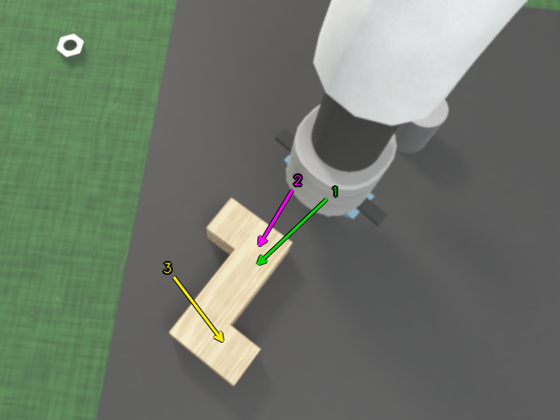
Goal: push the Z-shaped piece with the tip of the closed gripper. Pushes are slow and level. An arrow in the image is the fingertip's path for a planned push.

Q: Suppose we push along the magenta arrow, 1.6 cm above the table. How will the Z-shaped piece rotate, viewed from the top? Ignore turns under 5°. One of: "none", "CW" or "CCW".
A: none
